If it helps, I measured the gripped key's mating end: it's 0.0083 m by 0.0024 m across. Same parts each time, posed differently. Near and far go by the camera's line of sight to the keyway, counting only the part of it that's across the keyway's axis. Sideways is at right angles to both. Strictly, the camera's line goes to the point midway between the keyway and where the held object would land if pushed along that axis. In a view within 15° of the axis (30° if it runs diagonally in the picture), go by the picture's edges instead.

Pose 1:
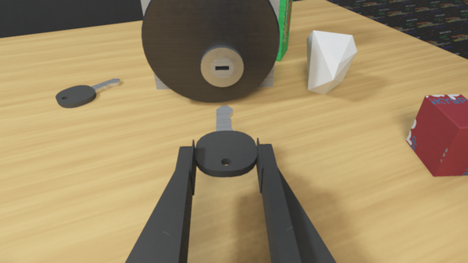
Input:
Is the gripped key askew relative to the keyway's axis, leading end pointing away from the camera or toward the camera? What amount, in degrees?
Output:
0°
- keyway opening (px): [222, 68]
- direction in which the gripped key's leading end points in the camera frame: [-0.04, -0.61, 0.79]

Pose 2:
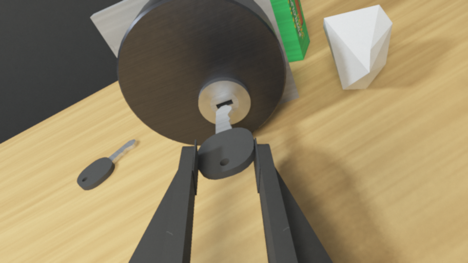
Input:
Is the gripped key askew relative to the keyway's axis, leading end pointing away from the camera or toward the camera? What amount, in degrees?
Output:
0°
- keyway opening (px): [224, 104]
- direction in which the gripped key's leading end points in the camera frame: [-0.04, -0.60, 0.80]

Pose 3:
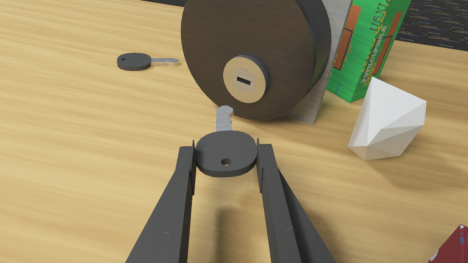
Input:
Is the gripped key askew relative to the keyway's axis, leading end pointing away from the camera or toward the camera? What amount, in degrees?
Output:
23° away
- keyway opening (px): [243, 80]
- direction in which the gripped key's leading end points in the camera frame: [-0.04, -0.61, 0.79]

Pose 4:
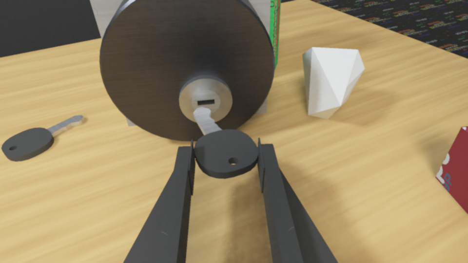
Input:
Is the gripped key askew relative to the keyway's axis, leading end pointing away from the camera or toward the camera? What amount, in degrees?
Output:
1° toward
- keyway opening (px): [206, 102]
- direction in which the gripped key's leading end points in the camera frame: [-0.40, -0.57, 0.72]

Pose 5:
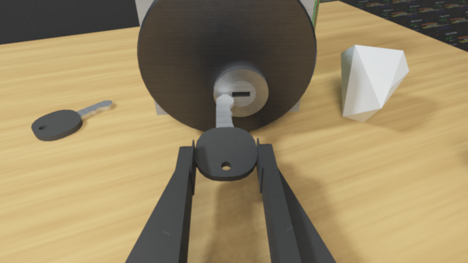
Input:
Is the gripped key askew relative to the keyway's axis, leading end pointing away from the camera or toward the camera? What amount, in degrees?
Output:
12° toward
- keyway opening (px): [241, 94]
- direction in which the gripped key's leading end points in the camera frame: [-0.03, -0.76, 0.64]

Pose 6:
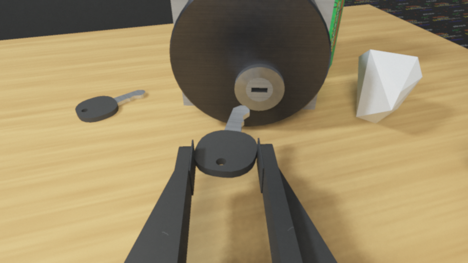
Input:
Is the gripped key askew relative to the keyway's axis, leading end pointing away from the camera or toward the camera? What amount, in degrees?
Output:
1° toward
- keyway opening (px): [259, 89]
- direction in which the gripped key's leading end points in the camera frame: [0.23, -0.60, 0.76]

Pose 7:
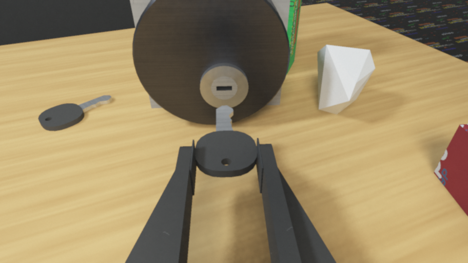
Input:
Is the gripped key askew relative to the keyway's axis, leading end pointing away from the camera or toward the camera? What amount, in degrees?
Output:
0°
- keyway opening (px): [224, 88]
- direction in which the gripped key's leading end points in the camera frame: [-0.04, -0.61, 0.79]

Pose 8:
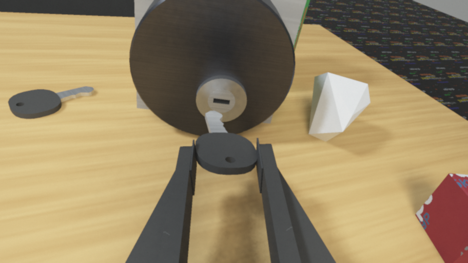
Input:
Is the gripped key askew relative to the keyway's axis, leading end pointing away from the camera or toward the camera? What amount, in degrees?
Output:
5° away
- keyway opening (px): [221, 101]
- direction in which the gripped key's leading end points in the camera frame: [-0.22, -0.53, 0.82]
